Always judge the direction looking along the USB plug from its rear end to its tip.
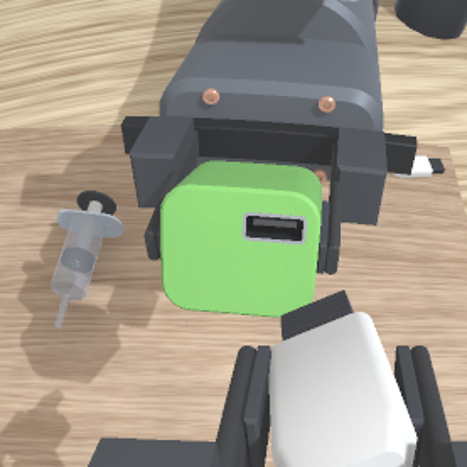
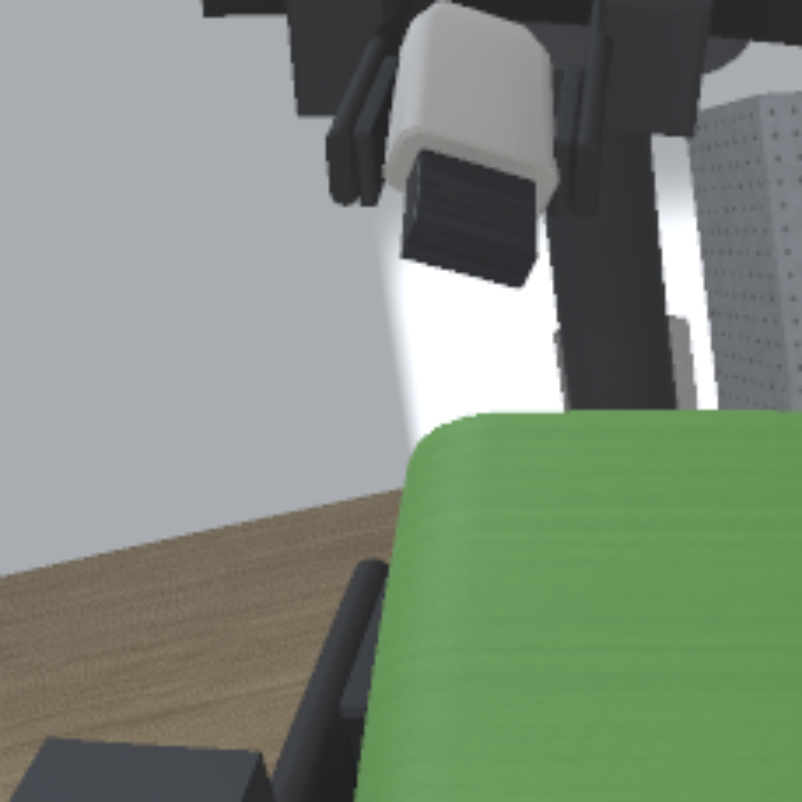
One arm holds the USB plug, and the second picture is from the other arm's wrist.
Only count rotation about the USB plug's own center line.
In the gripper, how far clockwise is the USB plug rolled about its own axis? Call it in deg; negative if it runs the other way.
-21
